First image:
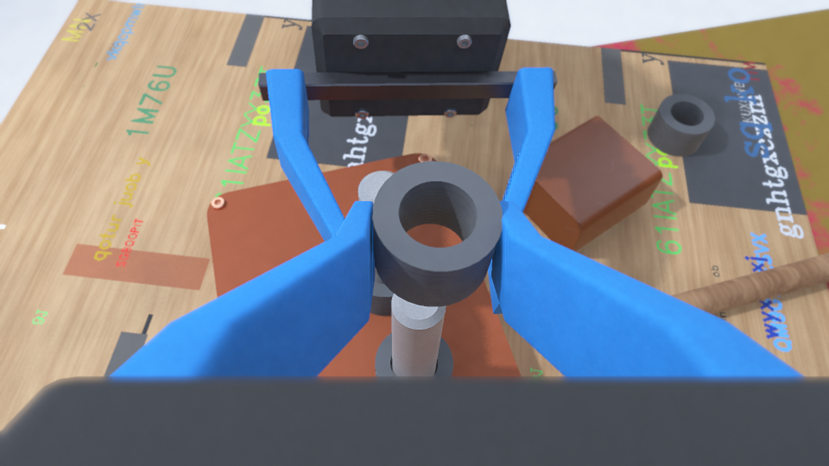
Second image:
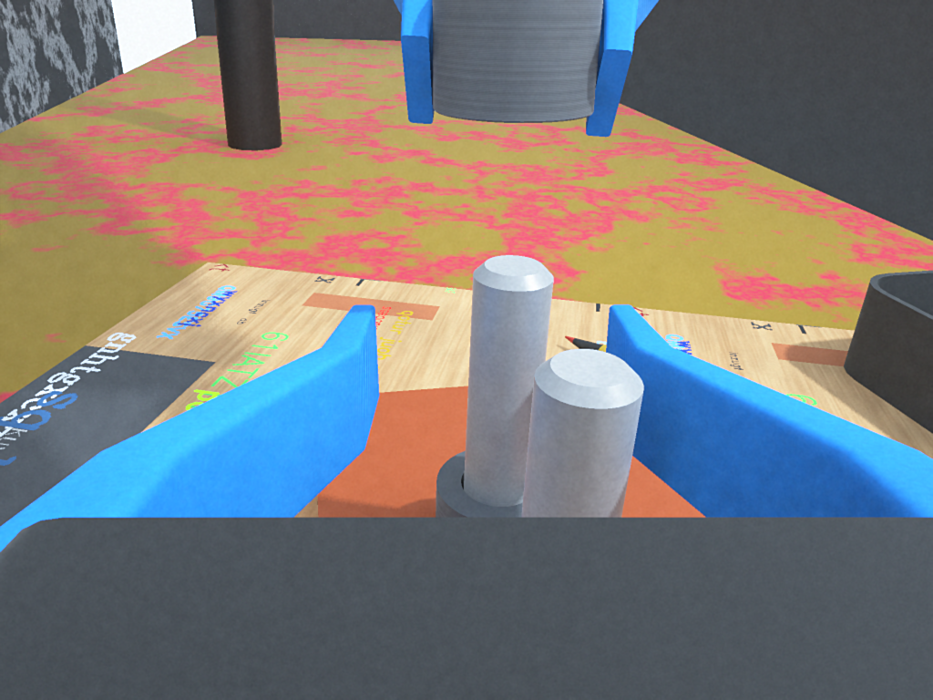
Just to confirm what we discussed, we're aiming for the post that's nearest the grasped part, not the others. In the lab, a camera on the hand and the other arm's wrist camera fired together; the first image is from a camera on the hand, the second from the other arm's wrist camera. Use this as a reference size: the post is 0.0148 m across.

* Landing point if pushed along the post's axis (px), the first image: (426, 303)
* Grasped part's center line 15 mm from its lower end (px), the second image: (516, 11)
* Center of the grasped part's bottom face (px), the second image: (513, 110)

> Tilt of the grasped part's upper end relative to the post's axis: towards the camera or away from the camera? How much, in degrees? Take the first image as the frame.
Towards, 1°
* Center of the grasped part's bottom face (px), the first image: (431, 253)

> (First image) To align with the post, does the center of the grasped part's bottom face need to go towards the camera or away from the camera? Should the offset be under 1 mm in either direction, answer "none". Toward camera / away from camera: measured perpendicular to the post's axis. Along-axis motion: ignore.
none
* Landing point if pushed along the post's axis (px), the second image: (503, 263)

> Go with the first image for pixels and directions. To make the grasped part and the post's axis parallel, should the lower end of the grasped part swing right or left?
Right

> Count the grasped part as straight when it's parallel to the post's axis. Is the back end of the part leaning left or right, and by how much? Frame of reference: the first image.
Right, 2°
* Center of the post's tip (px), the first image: (418, 300)
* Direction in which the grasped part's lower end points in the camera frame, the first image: [-0.05, 0.51, 0.86]
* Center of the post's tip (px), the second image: (514, 265)
